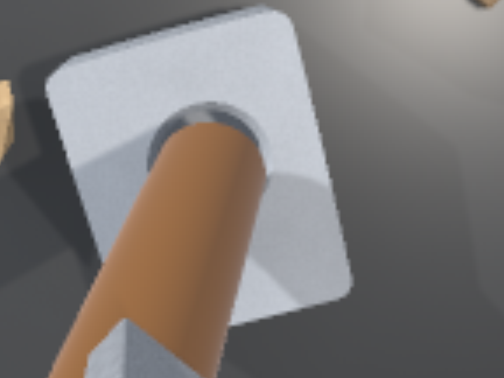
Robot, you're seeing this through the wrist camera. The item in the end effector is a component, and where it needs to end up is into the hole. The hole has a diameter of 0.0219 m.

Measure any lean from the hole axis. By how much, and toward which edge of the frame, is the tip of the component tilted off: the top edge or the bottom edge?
12.6° toward the top edge
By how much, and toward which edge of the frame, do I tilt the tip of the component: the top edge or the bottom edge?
12.6° toward the bottom edge
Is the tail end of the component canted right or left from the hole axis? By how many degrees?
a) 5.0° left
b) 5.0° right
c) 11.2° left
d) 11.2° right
c
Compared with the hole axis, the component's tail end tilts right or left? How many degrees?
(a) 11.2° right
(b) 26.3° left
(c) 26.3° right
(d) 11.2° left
d
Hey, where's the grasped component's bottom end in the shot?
(211, 172)
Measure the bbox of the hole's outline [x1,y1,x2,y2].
[157, 112, 263, 213]
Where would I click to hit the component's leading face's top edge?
(209, 122)
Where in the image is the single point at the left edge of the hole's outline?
(157, 164)
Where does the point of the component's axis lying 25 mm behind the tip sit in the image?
(187, 234)
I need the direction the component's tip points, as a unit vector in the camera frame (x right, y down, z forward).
[0.17, -0.65, 0.74]
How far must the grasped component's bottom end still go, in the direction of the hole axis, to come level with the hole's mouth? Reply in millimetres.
Hard to tell from nearly end-on: about 0 to 12 mm. A side view would help.
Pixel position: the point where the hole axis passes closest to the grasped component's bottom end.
(211, 172)
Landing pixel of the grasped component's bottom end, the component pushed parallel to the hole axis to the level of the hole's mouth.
(210, 163)
